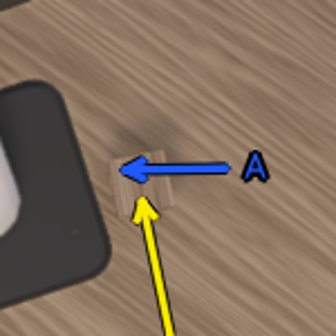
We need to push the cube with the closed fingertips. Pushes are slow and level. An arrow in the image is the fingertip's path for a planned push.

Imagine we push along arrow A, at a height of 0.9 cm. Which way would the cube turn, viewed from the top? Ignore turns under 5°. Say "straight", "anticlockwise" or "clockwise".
anticlockwise
